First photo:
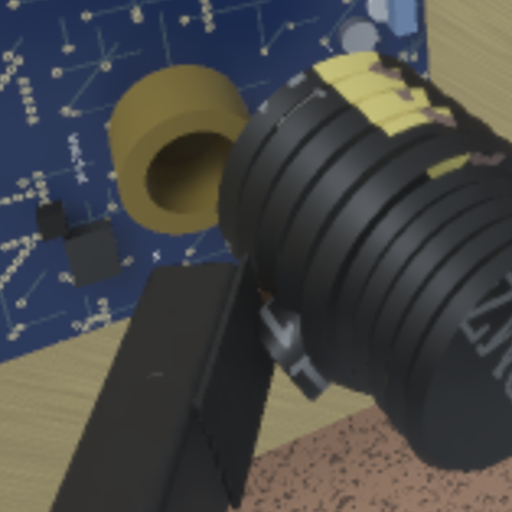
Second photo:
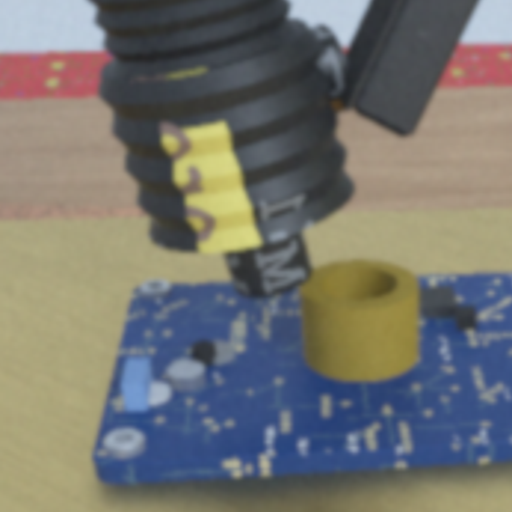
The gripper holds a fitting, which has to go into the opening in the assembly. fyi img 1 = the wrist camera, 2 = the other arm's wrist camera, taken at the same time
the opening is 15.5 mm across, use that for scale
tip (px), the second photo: (274, 281)
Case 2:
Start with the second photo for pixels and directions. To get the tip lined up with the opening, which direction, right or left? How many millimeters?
right, 16 mm
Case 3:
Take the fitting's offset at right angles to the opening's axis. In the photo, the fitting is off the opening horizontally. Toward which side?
The left side
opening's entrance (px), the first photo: (194, 172)
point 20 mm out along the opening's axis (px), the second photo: (355, 183)
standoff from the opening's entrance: 4 mm
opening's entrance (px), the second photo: (359, 283)
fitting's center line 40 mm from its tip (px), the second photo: (209, 63)
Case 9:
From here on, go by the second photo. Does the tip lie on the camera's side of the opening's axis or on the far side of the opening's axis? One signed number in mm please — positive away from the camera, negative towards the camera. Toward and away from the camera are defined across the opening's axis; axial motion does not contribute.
-7
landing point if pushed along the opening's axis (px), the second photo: (276, 300)
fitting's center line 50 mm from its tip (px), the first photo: (476, 309)
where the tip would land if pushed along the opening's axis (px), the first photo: (285, 110)
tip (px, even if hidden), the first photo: (292, 123)
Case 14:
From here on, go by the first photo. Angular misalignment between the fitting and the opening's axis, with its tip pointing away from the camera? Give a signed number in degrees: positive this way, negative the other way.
-3
